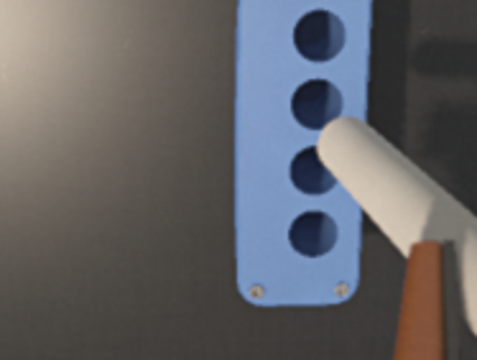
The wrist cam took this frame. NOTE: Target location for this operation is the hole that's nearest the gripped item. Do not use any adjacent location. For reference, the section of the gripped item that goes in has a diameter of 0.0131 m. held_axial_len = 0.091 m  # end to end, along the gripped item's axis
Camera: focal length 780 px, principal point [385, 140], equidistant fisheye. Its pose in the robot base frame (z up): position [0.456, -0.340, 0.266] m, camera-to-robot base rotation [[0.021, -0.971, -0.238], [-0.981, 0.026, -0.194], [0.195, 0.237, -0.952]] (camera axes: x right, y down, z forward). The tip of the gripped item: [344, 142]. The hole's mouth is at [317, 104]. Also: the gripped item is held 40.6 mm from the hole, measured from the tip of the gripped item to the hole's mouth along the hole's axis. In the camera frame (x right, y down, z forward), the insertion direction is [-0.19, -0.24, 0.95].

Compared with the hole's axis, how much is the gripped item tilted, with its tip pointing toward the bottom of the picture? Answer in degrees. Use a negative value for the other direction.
-5

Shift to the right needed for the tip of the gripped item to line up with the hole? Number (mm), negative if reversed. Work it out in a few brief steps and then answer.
Tip at [344, 142], hole at [317, 104]
Gap along the axis ≈ 40.6 mm
Pushed straight in, it lands at [322, 107]
Its miss has a component of 5.8 px to the right
Scale that way ≈ 3.59 px/mm
Offset = 5.8 / 3.59 = 1.6 mm
Answer: -1.6

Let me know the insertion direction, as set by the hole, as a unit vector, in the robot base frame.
[0.00, 0.00, -1.00]

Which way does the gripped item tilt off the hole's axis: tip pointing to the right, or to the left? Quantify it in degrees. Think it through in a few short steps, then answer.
Tip at [344, 142]
50 mm back along its center line: [438, 235]
If it were straight, that would be at [387, 214]
The difference has a component of 52.7 px to the right
At about 5.77 px/mm, that's 52.7 / 5.77 = 9.1 mm
Its back end leans asin(9.1 / 50) = 10° that way, so its tip points to the left
Answer: Left, 10 degrees
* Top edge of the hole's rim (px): [316, 78]
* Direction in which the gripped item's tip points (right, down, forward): [-0.37, -0.32, 0.87]
